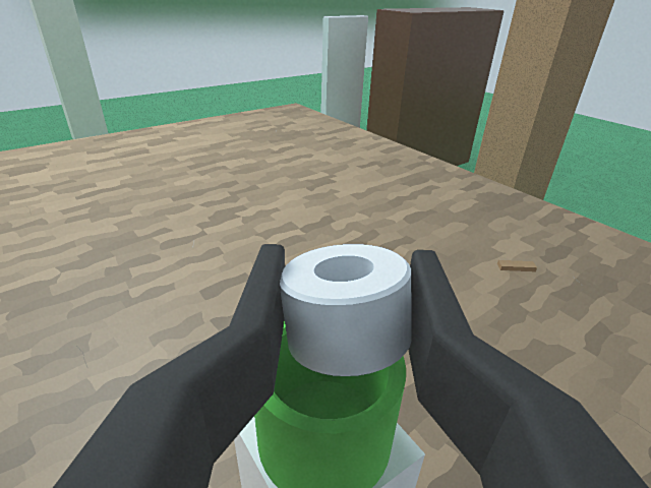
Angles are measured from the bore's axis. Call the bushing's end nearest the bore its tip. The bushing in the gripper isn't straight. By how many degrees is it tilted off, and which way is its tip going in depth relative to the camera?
11°, tip toward the camera
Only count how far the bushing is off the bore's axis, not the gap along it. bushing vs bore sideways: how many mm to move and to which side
4.6 mm, left
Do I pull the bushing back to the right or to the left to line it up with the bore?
left
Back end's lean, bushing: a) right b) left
b
